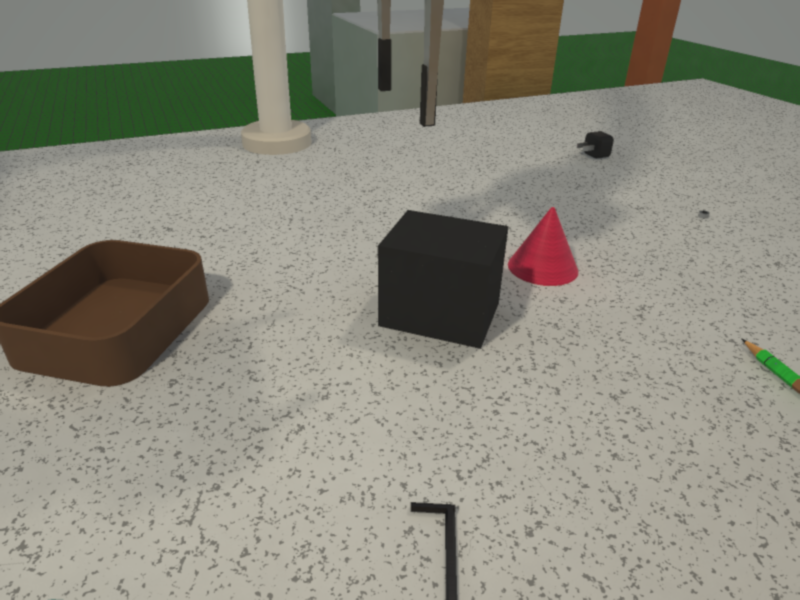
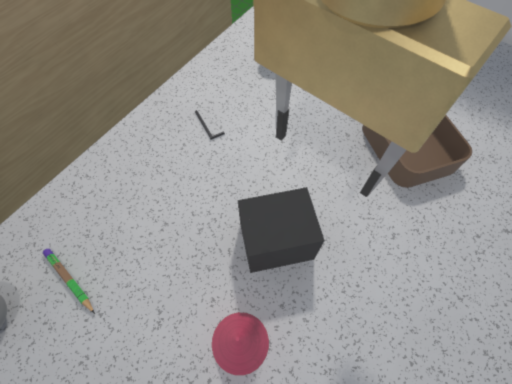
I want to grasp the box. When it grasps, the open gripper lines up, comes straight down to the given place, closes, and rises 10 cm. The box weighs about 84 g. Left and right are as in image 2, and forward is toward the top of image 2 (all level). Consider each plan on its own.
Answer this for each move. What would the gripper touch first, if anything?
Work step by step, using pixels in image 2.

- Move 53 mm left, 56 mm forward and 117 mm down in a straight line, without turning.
Path of the gripper's tip: (321, 162) to (256, 176)
Height above the table: 156 mm to 39 mm
After 107 mm, a finger hits the box at (297, 192).
Answer: The box

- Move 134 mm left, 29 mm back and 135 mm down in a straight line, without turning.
Path of the gripper's tip: (321, 162) to (185, 249)
Height above the table: 156 mm to 21 mm
After 127 mm, a finger hits the box at (253, 247).
Answer: The box
